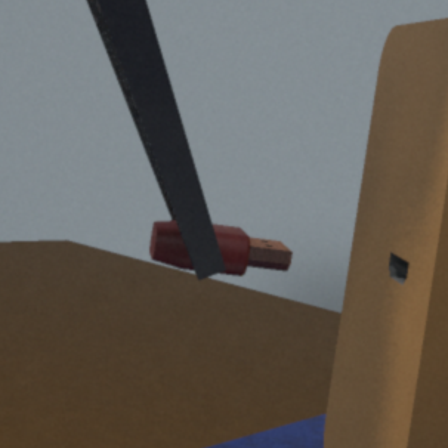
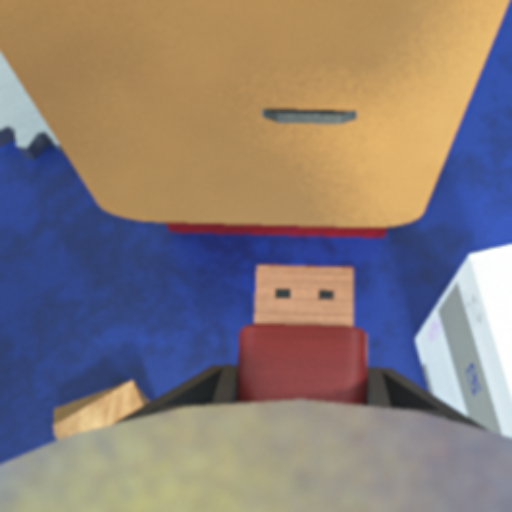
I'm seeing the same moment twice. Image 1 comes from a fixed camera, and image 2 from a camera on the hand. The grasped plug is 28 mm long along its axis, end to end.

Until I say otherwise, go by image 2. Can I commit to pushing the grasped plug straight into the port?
Yes. It's lined up and straight, so slide it straight in.
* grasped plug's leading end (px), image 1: (285, 256)
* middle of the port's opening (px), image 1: (397, 269)
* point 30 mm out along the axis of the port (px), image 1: (259, 252)
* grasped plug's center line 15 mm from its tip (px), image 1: (214, 247)
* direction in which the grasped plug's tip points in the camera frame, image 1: [0.97, 0.15, 0.21]
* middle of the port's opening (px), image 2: (309, 116)
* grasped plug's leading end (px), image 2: (305, 269)
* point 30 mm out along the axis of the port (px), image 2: (304, 305)
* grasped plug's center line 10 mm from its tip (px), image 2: (303, 336)
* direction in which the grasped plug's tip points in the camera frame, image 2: [0.02, -0.94, 0.33]
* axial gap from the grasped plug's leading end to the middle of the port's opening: 24.5 mm
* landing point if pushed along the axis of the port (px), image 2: (309, 117)
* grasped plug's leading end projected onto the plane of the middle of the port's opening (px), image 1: (397, 270)
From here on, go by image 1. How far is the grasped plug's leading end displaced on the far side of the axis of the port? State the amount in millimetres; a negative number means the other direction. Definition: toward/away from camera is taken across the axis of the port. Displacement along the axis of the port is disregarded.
0.0
